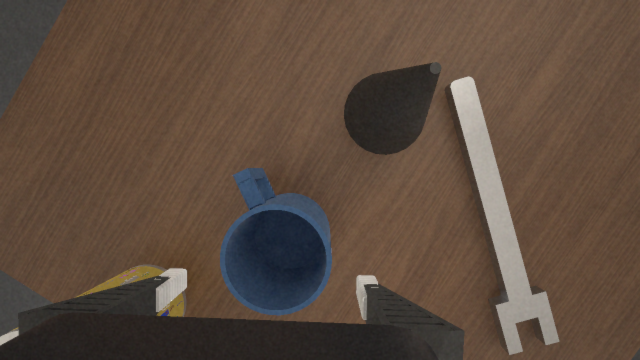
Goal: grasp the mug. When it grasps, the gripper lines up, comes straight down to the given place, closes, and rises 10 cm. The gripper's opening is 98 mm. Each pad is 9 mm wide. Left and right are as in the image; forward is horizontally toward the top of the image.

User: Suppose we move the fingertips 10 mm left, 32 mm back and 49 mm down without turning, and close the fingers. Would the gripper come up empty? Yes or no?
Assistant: Yes

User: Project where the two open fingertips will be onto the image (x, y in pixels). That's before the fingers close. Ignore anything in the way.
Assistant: (206, 294) and (335, 299)

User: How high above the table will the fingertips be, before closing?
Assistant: 58 mm

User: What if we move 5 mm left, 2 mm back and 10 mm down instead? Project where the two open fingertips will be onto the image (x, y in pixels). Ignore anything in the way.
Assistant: (187, 276) and (346, 281)

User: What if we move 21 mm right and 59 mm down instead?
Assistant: (249, 249) and (374, 253)

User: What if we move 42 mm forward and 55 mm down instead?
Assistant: (221, 196) and (348, 200)

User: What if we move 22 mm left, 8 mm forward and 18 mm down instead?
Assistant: (166, 254) and (318, 259)
